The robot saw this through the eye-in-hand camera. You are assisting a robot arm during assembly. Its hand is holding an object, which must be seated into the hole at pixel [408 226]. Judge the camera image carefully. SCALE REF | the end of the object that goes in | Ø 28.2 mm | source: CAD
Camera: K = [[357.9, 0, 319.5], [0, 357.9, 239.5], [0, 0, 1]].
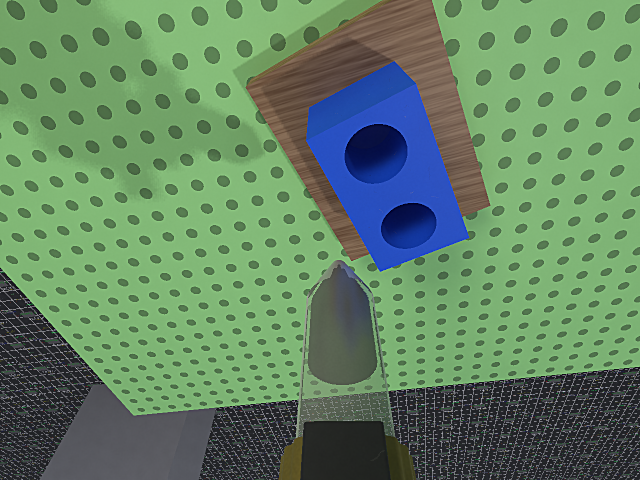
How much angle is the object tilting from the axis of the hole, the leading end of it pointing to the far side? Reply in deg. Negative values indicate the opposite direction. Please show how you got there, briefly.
If it were straight, the object would be seen about 40° from end-on
It's seen about 37° from end-on
Its tail end leans 40 - 37 = 3° to the near side, so its leading end points to the far side
Final answer: 3
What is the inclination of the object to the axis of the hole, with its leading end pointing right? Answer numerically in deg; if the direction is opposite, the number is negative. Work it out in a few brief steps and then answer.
Leading end at (338, 265)
50 mm back along its center line: (341, 350)
If it were straight, that would be at (344, 354)
The difference has a component of 1.4 px left
At about 2.75 px/mm, that's 1.4 / 2.75 = 0.5 mm
Its tail end leans asin(0.5 / 50) = 1° that way, so its leading end points right
Final answer: 1
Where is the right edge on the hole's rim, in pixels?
(436, 220)
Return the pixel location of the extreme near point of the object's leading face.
(337, 260)
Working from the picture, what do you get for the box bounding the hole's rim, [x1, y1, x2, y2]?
[380, 202, 436, 248]
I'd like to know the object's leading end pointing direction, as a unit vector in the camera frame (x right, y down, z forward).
[0.02, -0.55, 0.84]
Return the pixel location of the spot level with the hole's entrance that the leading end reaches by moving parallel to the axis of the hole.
(336, 236)
